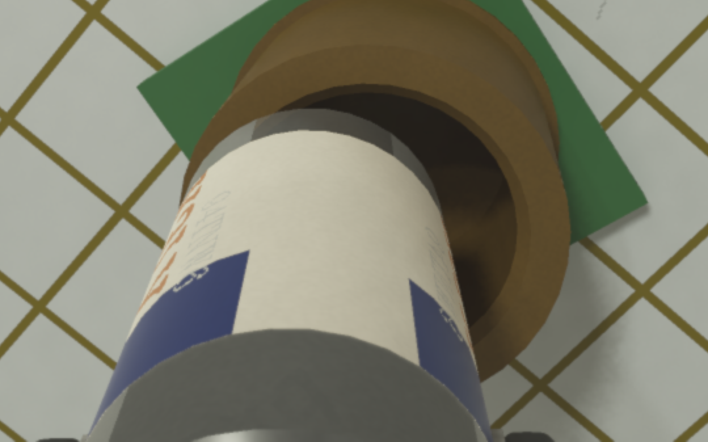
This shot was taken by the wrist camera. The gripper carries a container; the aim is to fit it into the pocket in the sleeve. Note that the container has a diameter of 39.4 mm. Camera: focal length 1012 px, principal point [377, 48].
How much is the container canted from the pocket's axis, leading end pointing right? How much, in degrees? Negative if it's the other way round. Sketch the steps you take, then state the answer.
Leading end at [312, 227]
50 mm back along its center line: [296, 427]
If it were straight, that would be at [243, 426]
The difference has a component of 51.1 px right
At about 9.57 px/mm, that's 51.1 / 9.57 = 5.3 mm
Its tail end leans asin(5.3 / 50) = 6° that way, so its leading end points left
So: -6
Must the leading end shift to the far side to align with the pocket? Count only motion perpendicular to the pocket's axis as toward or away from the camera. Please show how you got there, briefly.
Leading end at [312, 227], pocket at [371, 235]
Gap along the axis ≈ 6.3 mm
Pushed straight in, it lands at [318, 211]
Its miss has a component of 8.8 px to the near side
Scale that way ≈ 5.82 px/mm
Offset = 8.8 / 5.82 = 1.5 mm
So: Yes
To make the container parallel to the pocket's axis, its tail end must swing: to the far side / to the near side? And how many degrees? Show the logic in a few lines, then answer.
If it were straight, the container would be seen about 26° from end-on
It's seen about 24° from end-on
Its tail end leans 26 - 24 = 2° to the near side, so its leading end points to the far side
So: Far side, 2°
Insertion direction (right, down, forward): [0.08, -0.24, 0.97]
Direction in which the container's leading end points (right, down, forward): [-0.03, -0.24, 0.97]
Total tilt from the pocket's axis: 6°
